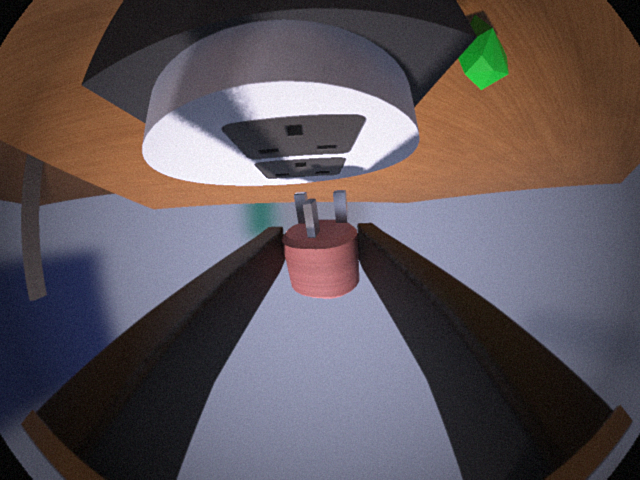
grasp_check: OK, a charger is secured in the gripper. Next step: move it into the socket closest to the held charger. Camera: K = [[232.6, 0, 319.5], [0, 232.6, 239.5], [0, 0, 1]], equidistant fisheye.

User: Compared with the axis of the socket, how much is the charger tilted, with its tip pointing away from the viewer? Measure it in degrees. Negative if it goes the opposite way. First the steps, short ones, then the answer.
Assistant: If it were straight, the charger would be seen about 82° from end-on
It's seen about 104° from end-on
Its tail end leans 104 - 82 = 22° away from the viewer, so its tip points toward the viewer
Answer: -22

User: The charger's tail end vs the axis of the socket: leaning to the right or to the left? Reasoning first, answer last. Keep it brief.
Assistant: Tip at [314, 196]
50 mm back along its center line: [325, 279]
If it were straight, that would be at [319, 294]
The difference has a component of 7.4 px to the right
At about 1.82 px/mm, that's 7.4 / 1.82 = 4.1 mm
Its tail end leans asin(4.1 / 50) = 5° that way, so its tip points to the left
Answer: Right

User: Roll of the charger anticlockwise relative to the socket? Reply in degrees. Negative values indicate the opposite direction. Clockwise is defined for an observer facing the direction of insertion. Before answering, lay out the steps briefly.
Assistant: Across its tip, its midline runs from [288, 197] to [341, 195]
Matched to the socket, that would run from [285, 200] to [342, 192]
So it's rolled about 19° anticlockwise
Answer: 19

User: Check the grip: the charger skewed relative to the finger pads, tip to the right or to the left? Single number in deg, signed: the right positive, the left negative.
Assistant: -4
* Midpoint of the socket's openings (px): [301, 169]
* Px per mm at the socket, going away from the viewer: 0.5
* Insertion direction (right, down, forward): [-0.06, -1.00, -0.06]
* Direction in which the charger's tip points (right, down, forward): [-0.12, -0.90, -0.42]
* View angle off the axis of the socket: 75°
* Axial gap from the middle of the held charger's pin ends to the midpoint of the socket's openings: 14.5 mm
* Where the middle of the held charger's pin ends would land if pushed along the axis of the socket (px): [312, 168]
